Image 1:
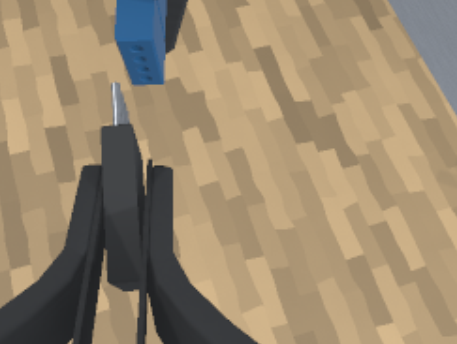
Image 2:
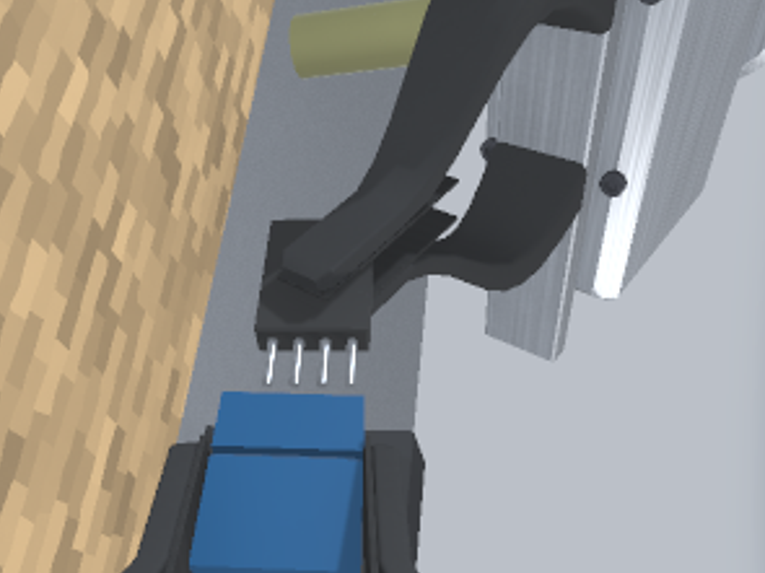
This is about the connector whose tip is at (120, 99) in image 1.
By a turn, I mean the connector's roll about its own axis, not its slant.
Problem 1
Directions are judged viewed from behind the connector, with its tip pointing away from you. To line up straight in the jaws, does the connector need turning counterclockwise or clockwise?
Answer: Clockwise
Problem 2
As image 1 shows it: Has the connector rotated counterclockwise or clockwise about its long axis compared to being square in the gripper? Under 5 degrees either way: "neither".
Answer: neither
